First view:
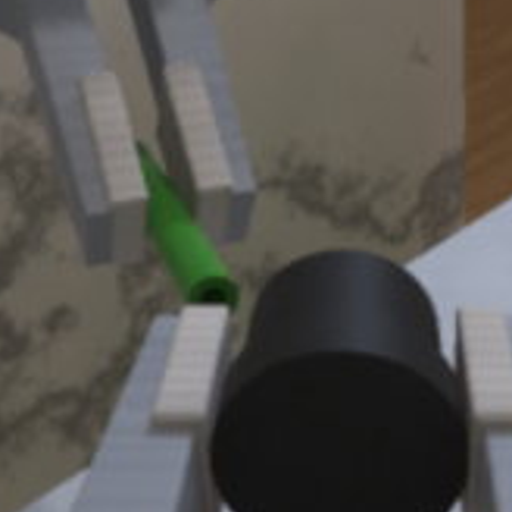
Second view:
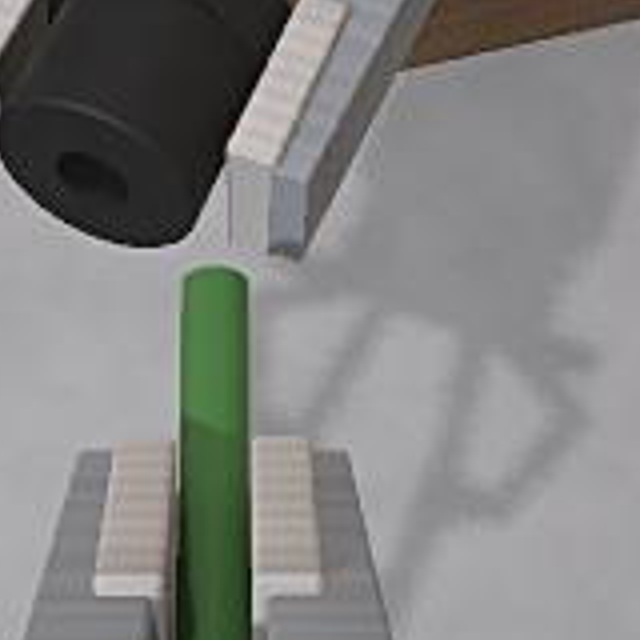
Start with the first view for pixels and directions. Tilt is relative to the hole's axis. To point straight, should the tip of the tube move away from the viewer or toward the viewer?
away
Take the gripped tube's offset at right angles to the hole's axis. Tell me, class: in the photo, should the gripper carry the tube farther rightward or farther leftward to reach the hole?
It should carry it farther rightward.
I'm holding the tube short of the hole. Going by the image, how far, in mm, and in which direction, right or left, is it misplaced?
16 mm, left
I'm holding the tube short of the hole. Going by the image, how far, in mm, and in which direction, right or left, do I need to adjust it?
16 mm, right
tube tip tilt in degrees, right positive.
21
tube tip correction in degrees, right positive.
-21
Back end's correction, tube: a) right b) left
a
